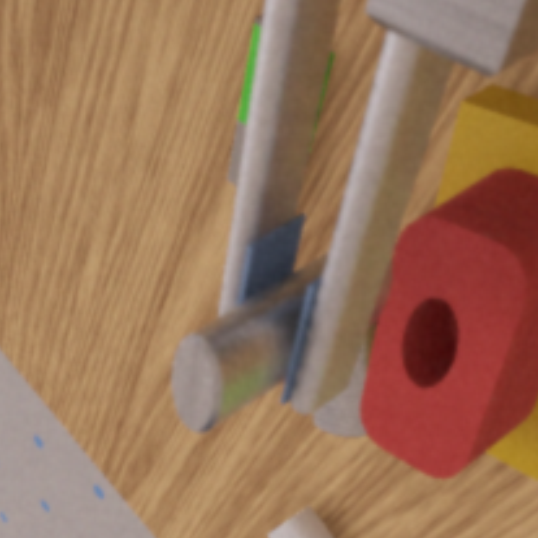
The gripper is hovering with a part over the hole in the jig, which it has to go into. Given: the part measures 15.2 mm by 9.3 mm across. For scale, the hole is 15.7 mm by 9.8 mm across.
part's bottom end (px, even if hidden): (366, 280)
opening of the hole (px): (429, 344)
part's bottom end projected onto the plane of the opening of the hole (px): (426, 242)
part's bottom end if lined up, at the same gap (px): (374, 383)
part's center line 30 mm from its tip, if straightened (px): (216, 376)
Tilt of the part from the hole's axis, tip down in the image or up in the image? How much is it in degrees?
down, 1 degree
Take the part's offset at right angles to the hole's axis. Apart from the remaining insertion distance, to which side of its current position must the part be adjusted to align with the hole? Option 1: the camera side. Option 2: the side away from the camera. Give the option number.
2
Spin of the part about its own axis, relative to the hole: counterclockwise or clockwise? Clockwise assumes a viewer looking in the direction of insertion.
clockwise
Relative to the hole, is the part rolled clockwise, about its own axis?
yes
